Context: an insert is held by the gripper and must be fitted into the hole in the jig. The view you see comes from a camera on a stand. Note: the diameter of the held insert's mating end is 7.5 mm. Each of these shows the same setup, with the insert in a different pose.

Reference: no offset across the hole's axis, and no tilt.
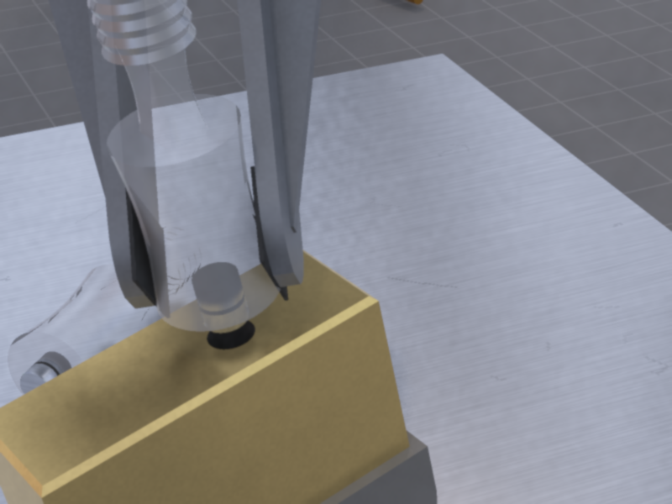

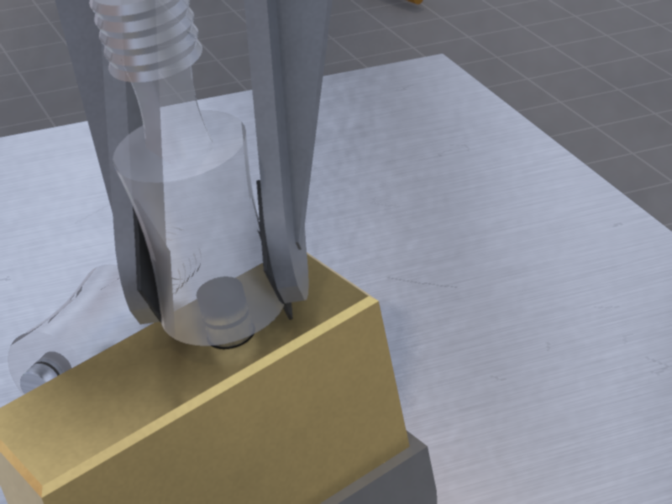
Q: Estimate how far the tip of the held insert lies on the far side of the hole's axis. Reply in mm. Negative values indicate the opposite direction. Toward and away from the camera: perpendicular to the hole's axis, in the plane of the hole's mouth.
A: 0

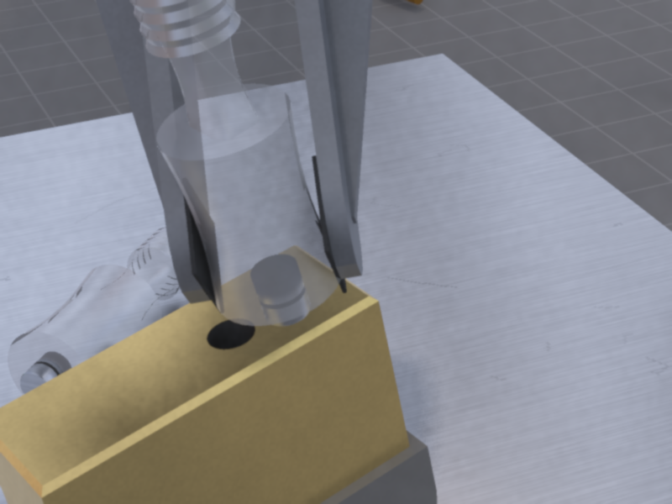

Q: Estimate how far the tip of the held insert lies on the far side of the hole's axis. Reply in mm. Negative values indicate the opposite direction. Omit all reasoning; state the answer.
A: -5

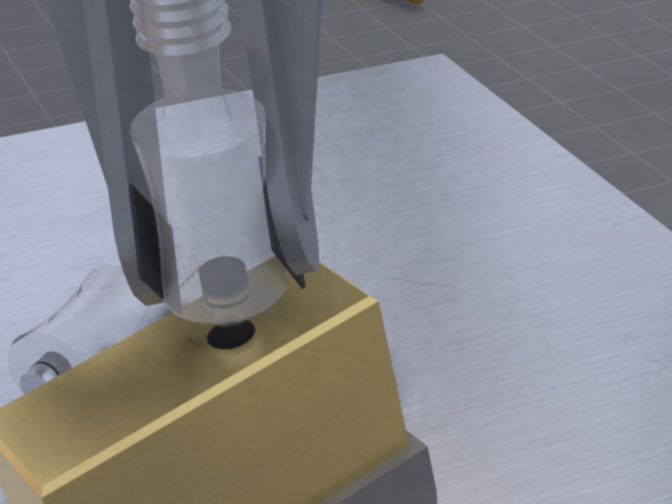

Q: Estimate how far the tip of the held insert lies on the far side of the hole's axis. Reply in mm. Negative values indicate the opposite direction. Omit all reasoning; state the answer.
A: 2

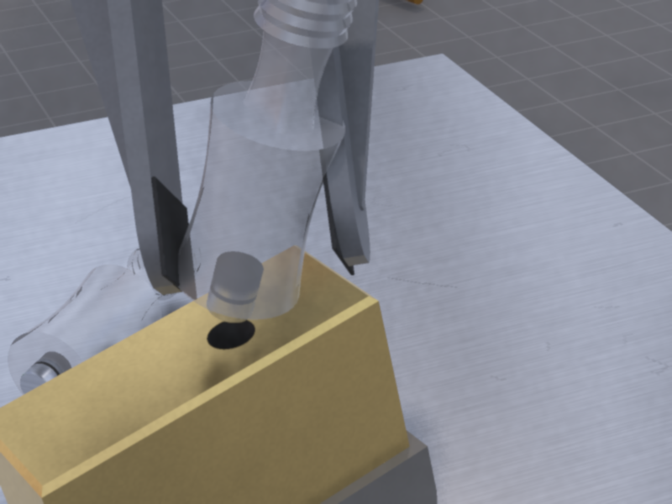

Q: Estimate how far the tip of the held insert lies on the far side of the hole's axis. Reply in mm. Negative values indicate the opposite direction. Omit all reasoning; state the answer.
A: -1

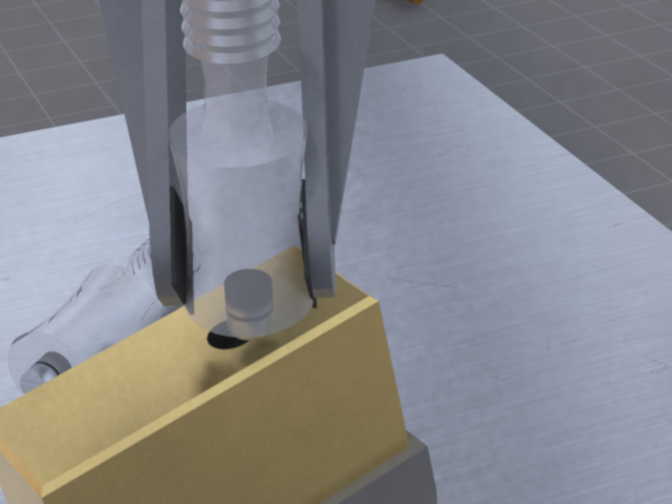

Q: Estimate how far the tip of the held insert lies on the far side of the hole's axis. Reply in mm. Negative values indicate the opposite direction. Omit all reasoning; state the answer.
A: -3

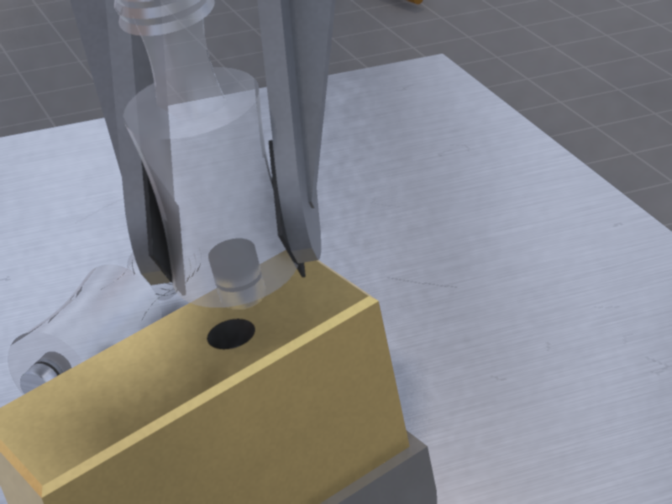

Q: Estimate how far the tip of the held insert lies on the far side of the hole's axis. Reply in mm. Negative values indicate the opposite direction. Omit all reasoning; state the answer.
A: -1
